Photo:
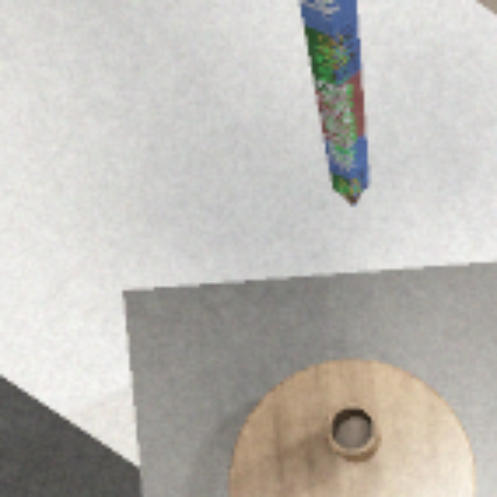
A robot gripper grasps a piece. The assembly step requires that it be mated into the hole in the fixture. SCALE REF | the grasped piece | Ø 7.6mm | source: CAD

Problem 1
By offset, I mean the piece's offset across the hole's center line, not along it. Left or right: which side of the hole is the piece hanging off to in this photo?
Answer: right
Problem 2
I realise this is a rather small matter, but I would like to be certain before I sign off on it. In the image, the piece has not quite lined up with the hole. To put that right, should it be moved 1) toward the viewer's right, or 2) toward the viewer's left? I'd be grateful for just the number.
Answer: 2
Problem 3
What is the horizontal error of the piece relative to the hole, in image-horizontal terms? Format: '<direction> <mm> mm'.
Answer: right 1.7 mm
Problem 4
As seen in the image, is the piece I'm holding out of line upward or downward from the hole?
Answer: upward
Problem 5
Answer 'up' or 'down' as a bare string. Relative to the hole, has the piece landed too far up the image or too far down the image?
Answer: up
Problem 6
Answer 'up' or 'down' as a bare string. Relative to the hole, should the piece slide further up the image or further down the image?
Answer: down
